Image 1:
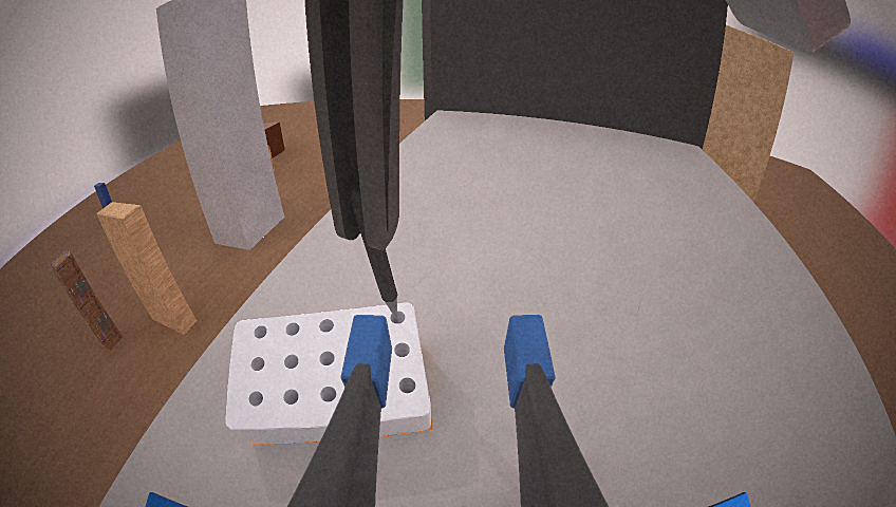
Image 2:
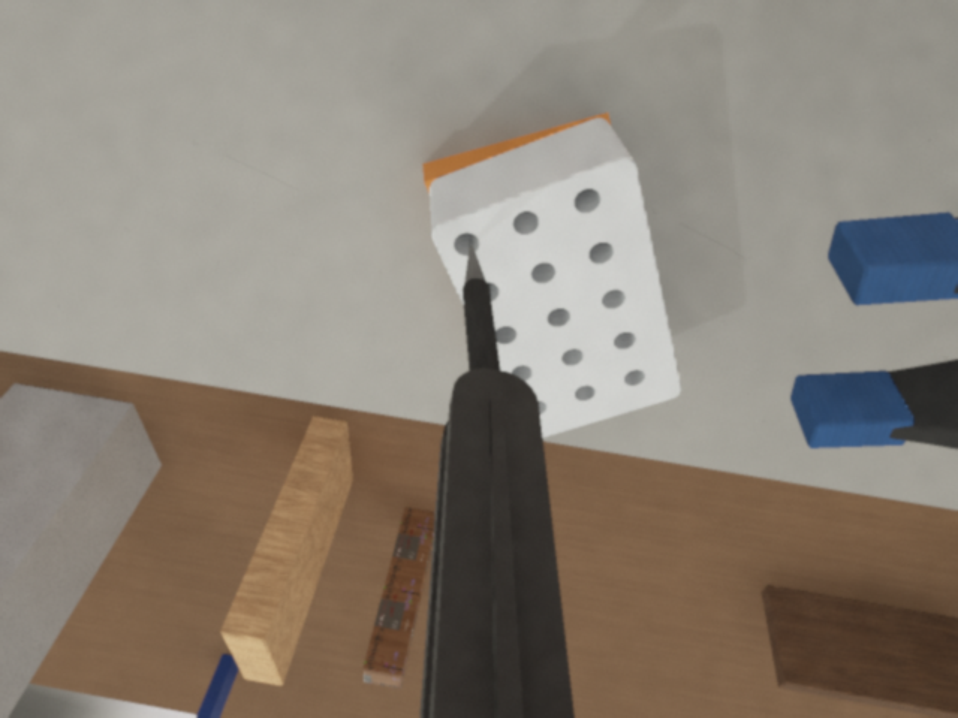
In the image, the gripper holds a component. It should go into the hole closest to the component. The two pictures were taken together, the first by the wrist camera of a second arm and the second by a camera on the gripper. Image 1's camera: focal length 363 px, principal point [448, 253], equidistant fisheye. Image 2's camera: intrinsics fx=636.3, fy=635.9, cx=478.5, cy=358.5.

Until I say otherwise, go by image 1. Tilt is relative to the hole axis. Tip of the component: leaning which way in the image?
Right
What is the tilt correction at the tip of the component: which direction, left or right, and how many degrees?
Left, 5°
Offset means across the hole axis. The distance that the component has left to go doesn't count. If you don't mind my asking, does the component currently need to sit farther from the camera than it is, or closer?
farther
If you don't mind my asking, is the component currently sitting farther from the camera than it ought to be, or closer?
closer
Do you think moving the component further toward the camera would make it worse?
Yes
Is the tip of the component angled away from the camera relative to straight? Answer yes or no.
no
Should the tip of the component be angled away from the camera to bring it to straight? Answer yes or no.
yes
